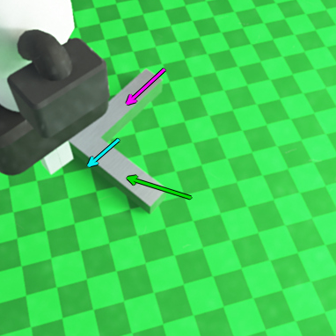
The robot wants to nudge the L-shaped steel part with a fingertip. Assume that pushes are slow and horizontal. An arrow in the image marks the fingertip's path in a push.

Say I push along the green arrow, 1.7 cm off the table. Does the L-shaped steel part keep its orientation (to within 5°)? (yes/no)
no

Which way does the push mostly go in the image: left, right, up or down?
left
